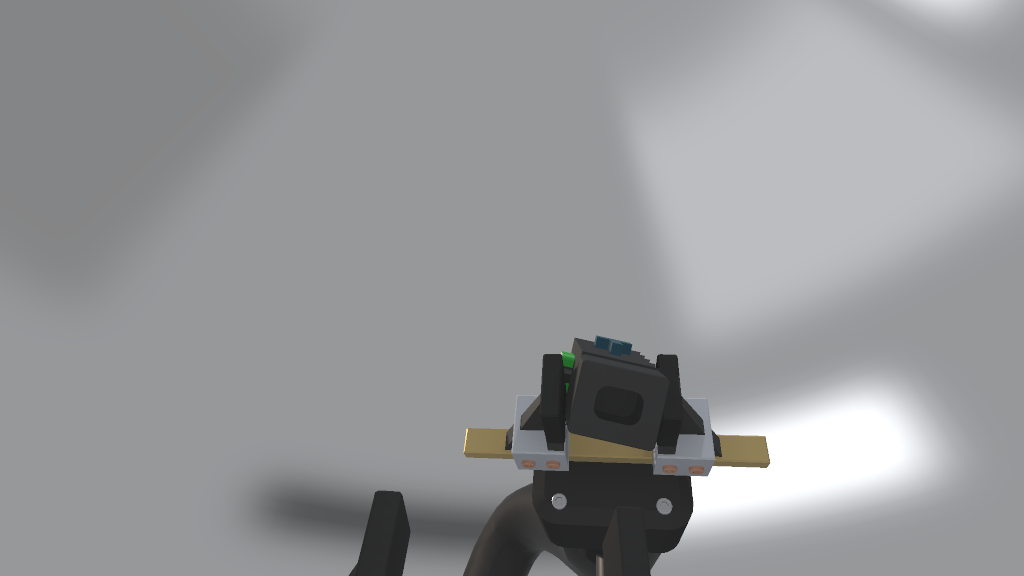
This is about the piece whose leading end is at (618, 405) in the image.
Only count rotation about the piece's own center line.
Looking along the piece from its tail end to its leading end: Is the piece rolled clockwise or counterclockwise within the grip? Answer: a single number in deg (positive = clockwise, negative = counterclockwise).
-13.6
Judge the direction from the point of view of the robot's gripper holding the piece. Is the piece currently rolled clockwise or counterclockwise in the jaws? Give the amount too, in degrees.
13.6° counterclockwise
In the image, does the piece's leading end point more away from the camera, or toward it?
Toward
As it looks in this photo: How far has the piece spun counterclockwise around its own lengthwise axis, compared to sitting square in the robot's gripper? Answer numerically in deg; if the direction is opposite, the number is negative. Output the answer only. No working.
-13.6
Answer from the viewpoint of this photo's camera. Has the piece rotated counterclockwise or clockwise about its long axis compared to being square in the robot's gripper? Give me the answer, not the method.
Clockwise
